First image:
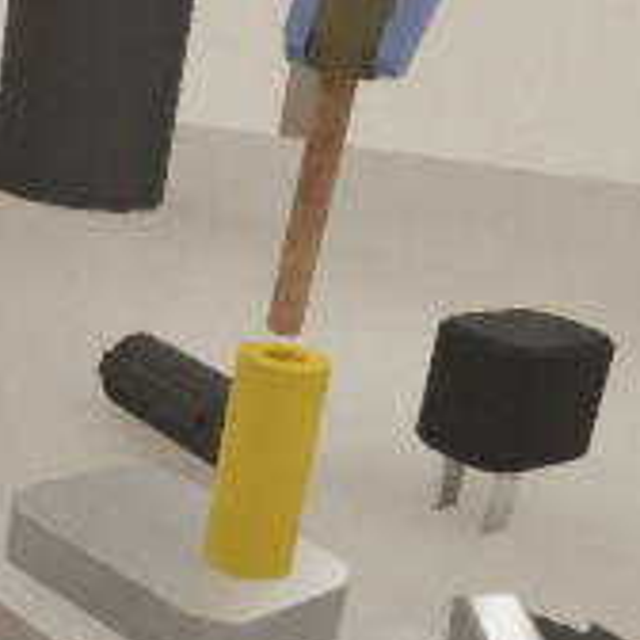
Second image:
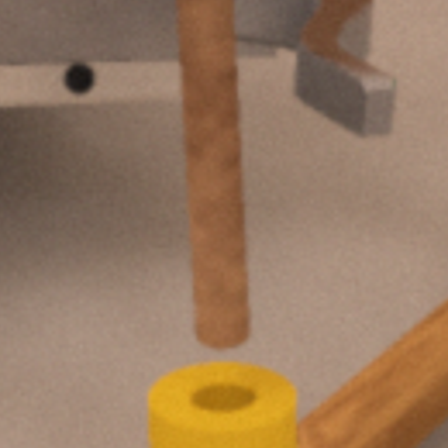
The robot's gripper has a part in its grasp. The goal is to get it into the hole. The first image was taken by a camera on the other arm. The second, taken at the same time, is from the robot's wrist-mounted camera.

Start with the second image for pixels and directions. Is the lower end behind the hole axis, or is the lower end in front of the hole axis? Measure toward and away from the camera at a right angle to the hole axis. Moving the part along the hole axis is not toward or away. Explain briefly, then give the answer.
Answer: The second image: lower end at [223, 338], hole at [222, 395]
The first image: lower end at [282, 332], hole at [284, 355]
Let g be the gap along the axis, d the offset away from the second image's camera, and s the offset to the right in the second image
s ≈ 0.2 mm
In the second image it looks 5.1 mm out along the axis: 0.89 g + 0.46 d = 5.1
In the first image it looks 3.1 mm out along the axis: 0.96 g - 0.27 d + 0.06 s = 3.1
Solving: g = 4.1 mm, d = 3.1 mm
Final answer: behind
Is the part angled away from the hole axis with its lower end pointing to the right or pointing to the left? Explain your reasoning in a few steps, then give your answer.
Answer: Lower end at [223, 338]
30 mm back along its center line: [206, 23]
If it were straight, that would be at [219, 22]
The difference has a component of 12.8 px to the left
At about 11.54 px/mm, that's 12.8 / 11.54 = 1.1 mm
Its back end leans asin(1.1 / 30) = 2° that way, so its lower end points to the right
Final answer: right
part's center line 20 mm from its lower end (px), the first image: [314, 189]
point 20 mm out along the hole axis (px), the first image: [310, 215]
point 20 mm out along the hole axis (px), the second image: [219, 187]
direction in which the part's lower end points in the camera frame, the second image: [0.05, 0.96, 0.28]
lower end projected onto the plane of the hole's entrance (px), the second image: [223, 379]
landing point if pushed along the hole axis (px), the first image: [277, 360]
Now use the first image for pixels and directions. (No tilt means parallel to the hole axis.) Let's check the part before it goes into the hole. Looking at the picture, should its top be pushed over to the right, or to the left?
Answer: Left
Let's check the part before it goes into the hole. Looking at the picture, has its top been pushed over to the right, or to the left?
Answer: Right
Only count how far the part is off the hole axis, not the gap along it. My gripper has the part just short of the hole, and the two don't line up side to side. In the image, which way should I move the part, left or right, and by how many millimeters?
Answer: Right, 0.9 mm
